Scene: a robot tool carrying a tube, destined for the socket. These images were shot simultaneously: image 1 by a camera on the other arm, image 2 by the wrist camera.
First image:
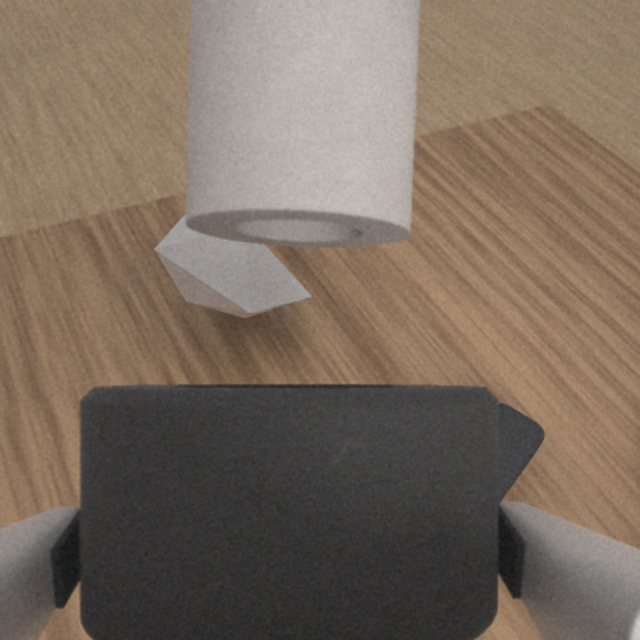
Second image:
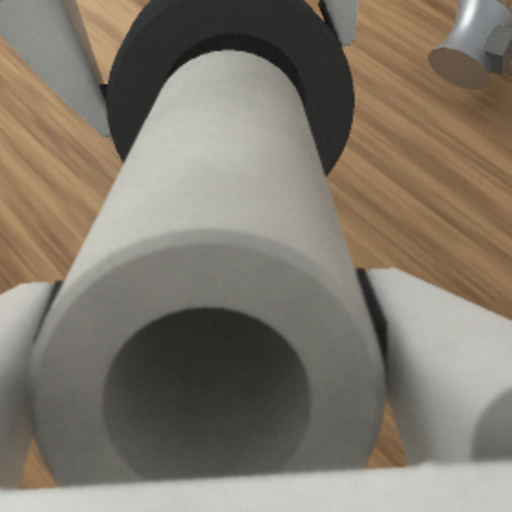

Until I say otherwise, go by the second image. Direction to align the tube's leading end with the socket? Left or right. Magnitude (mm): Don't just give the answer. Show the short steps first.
Tip at (229, 126), socket at (233, 105)
Gap along the axis ≈ 27.8 mm
Pushed straight in, it lands at (226, 101)
Its miss has a component of 7.3 px left
Scale that way ≈ 3.44 px/mm
Offset = 7.3 / 3.44 = 2.1 mm
So: right, 2.1 mm
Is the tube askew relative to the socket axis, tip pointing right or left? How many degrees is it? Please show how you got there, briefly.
Tip at (229, 126)
50 mm back along its center line: (224, 181)
If it were straight, that would be at (236, 189)
The difference has a component of 11.5 px left
At about 4.89 px/mm, that's 11.5 / 4.89 = 2.4 mm
Its rear end leans asin(2.4 / 50) = 3° that way, so its tip points right
So: right, 3°
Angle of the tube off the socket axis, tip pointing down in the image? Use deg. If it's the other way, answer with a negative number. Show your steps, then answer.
Tip at (229, 126)
50 mm back along its center line: (224, 181)
If it were straight, that would be at (236, 189)
The difference has a component of 8.6 px up in the image
At about 4.63 px/mm, that's 8.6 / 4.63 = 1.9 mm
Its rear end leans asin(1.9 / 50) = 2° that way, so its tip points down in the image
So: 2
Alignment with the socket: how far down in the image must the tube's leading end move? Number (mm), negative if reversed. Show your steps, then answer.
Tip at (229, 126), socket at (233, 105)
Gap along the axis ≈ 27.8 mm
Pushed straight in, it lands at (226, 101)
Its miss has a component of 4.5 px up in the image
Scale that way ≈ 3.34 px/mm
Offset = 4.5 / 3.34 = 1.3 mm
So: 1.3
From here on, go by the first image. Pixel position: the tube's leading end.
(299, 231)
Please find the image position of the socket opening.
(290, 386)
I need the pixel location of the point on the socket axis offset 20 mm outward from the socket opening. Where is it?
(290, 276)
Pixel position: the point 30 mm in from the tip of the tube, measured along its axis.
(304, 61)
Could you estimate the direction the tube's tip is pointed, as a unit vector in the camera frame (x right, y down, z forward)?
[-0.04, 1.00, 0.05]
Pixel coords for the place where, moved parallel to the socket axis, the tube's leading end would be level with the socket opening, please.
(298, 386)
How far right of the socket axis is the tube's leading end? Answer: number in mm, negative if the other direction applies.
1.5
